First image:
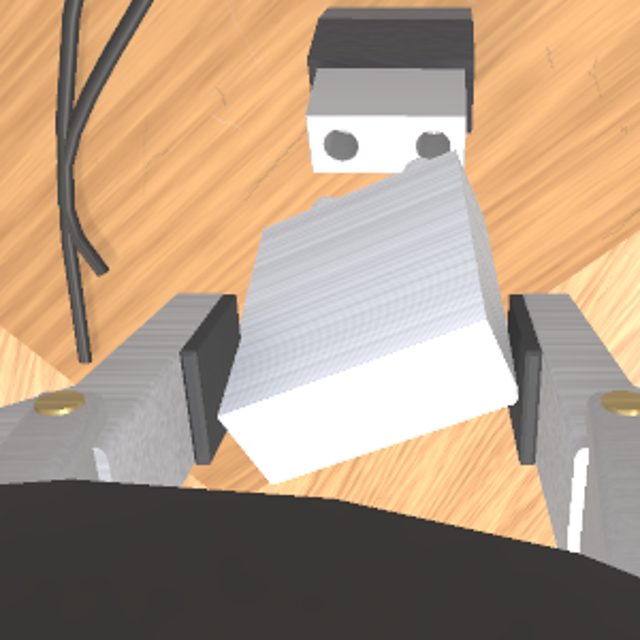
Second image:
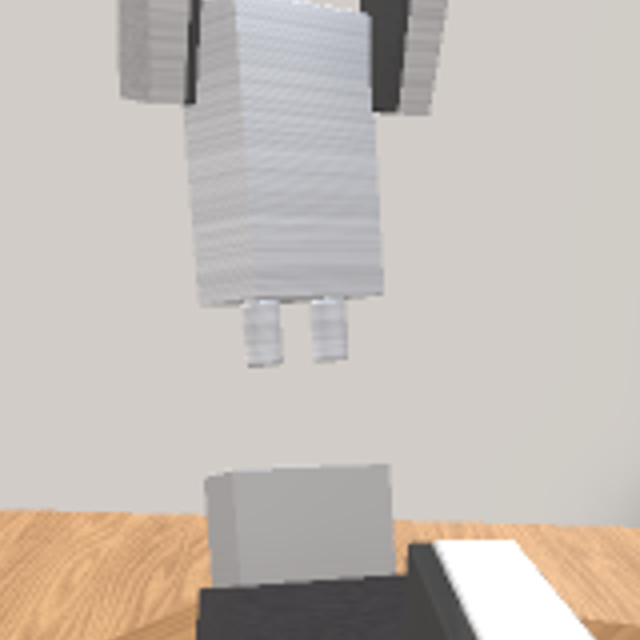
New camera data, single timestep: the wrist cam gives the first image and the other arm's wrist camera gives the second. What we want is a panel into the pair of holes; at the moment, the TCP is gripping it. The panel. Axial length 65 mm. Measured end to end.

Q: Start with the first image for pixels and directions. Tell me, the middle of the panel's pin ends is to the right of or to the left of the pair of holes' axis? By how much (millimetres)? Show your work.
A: Tip at [374, 193], pair of holes at [386, 146]
Gap along the axis ≈ 20.6 mm
Pushed straight in, it lands at [380, 140]
Its miss has a component of 6.7 px to the left
Scale that way ≈ 4.57 px/mm
Offset = 6.7 / 4.57 = 1.5 mm
So: 1.5 mm left
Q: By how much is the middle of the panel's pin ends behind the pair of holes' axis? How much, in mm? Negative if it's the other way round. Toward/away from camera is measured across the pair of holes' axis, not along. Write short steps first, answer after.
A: The first image: tip at [374, 193], pair of holes at [386, 146]
The second image: tip at [298, 364], pair of holes at [296, 468]
Let g be the gap along the axis, d the offset away from the first image's camera, and s the offset to the right in the first image
s ≈ -1.5 mm
In the first image it looks 9.3 mm out along the axis: 0.51 g + 0.86 d + 0.01 s = 9.3
In the second image it looks 20.6 mm out along the axis: 1.0 g - 0.07 d + 0.02 s = 20.6
Solving: g = 20.5 mm, d = -1.3 mm
So: -1.3
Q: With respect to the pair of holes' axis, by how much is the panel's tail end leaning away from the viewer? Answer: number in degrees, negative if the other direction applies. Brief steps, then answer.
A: If it were straight, the panel would be seen about 34° from end-on
It's seen about 26° from end-on
Its tail end leans 34 - 26 = 8° toward the viewer, so its tip points away from the viewer
So: -8
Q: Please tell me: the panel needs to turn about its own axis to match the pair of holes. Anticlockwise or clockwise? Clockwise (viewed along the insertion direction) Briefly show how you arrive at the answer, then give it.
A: Across its tip, its midline runs from [313, 218] to [437, 167]
Matched to the pair of holes, that would run from [305, 194] to [442, 191]
So it's rolled about 22° anticlockwise
So: Clockwise
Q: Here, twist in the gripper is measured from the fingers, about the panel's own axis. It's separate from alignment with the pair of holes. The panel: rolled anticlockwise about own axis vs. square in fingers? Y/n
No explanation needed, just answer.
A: Yes
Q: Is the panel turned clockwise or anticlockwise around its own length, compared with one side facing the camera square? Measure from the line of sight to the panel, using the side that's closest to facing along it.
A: Anticlockwise
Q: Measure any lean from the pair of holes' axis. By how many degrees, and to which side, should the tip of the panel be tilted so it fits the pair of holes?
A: 3° to the right
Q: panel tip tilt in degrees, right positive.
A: -3
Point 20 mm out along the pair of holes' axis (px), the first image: [381, 197]
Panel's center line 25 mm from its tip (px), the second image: [289, 233]
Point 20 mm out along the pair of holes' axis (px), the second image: [289, 368]
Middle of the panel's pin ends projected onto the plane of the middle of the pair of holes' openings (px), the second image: [305, 467]
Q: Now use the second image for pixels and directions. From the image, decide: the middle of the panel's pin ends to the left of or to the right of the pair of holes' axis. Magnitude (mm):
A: 1.8 mm right
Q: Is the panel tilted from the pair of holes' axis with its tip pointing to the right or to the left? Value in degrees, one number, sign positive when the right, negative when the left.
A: 0
